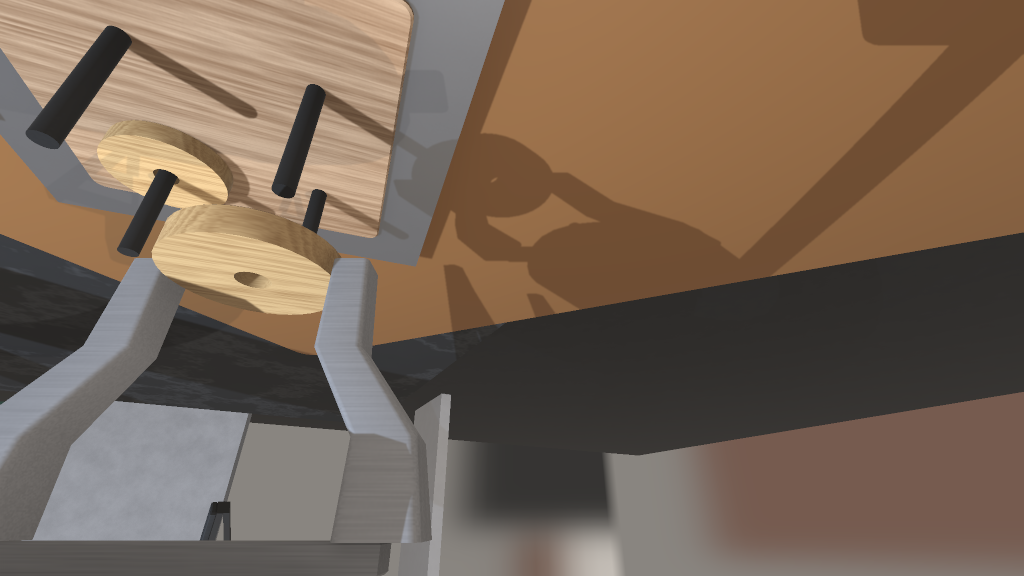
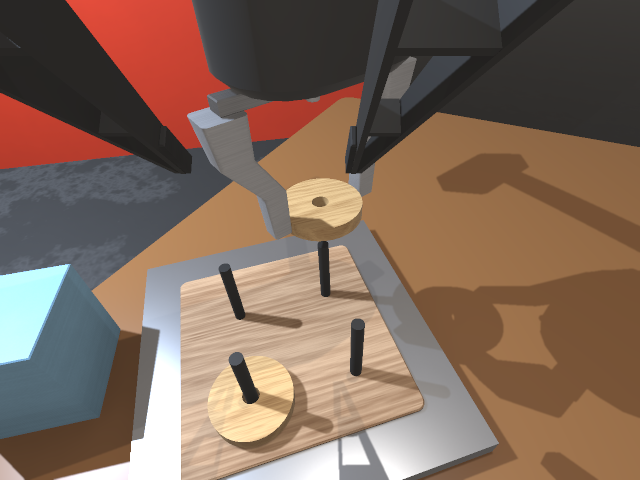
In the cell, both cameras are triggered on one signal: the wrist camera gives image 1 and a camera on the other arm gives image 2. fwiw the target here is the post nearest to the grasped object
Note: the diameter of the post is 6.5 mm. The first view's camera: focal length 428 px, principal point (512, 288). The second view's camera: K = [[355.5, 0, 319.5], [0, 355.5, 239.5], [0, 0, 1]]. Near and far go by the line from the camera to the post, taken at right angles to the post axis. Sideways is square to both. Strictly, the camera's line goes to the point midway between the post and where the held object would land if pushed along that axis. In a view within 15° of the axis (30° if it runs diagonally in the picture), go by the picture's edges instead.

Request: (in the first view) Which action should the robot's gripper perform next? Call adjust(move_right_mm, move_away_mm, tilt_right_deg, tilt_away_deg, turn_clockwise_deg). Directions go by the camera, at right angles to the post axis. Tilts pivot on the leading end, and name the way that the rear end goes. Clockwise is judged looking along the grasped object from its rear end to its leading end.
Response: adjust(0.1, -0.1, 0, 0, 0)
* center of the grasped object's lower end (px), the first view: (261, 254)
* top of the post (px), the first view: (283, 191)
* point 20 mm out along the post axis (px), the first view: (265, 246)
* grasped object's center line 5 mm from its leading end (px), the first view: (256, 270)
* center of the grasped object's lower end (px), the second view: (321, 213)
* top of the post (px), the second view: (323, 244)
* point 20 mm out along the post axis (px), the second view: (321, 217)
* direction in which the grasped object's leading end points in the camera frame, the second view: [0.05, 0.73, 0.68]
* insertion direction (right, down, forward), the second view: [0.05, 0.73, 0.68]
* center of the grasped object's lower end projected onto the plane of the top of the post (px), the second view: (322, 244)
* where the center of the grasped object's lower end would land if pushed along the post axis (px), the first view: (282, 191)
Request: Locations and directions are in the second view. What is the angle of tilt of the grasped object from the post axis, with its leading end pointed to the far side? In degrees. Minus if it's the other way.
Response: 0
